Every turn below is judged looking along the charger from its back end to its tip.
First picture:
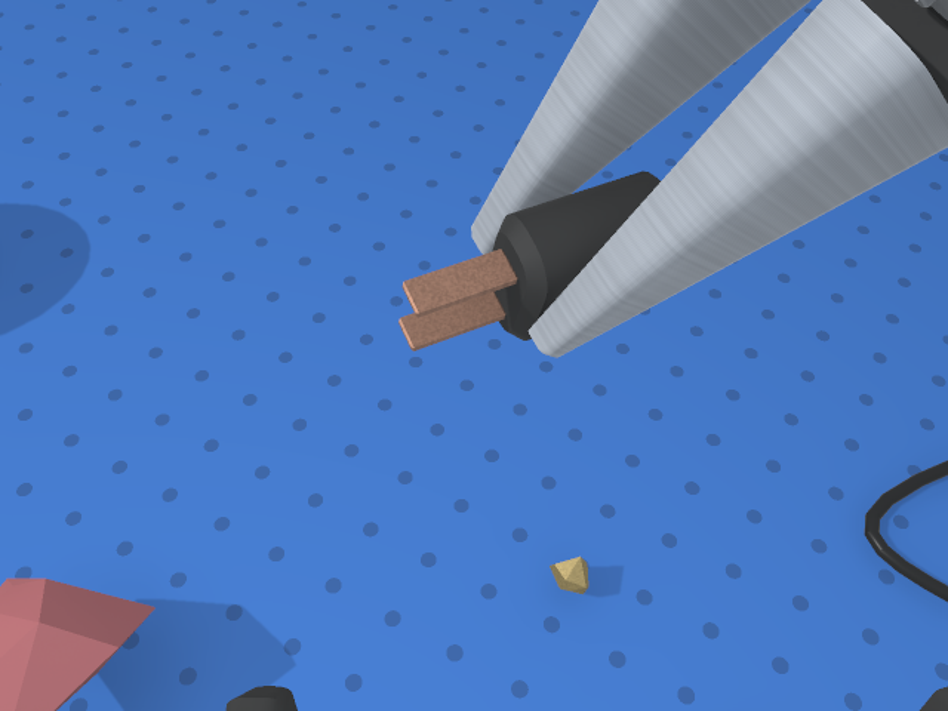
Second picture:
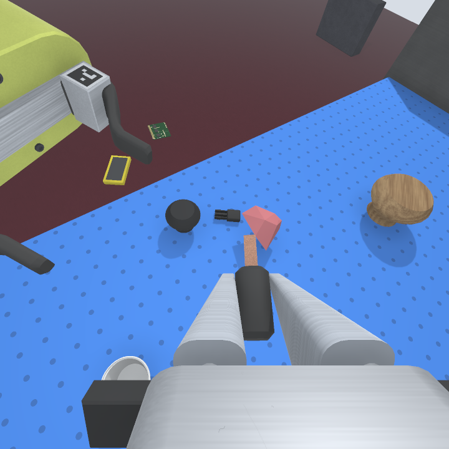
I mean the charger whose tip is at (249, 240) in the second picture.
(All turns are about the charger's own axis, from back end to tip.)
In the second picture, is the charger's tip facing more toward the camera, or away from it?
Away
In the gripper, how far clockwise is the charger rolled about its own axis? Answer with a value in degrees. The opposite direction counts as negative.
-7
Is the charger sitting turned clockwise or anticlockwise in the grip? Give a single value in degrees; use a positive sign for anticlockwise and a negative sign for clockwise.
7
